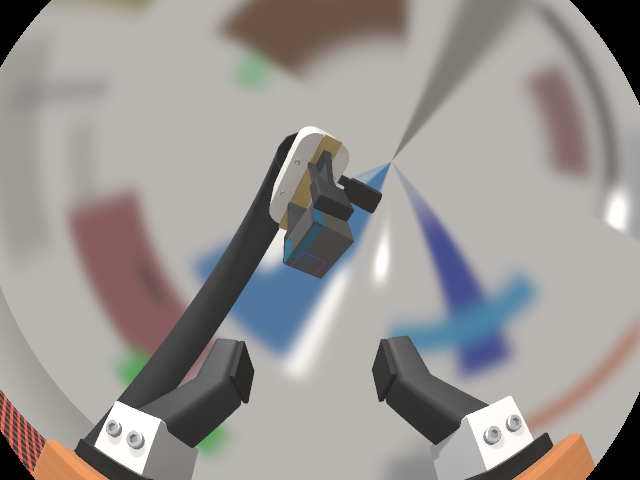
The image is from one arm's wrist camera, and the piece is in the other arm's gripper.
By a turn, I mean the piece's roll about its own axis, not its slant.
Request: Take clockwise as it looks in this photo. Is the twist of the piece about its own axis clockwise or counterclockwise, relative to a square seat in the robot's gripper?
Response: Clockwise

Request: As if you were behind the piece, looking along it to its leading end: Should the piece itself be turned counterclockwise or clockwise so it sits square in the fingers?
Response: Clockwise
